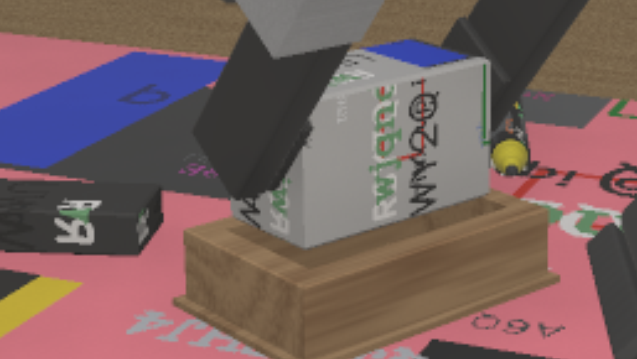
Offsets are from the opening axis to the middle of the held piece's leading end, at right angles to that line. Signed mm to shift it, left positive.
-1 mm

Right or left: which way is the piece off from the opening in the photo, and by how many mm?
Left, 1 mm

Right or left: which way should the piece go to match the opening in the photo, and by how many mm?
Right, 1 mm
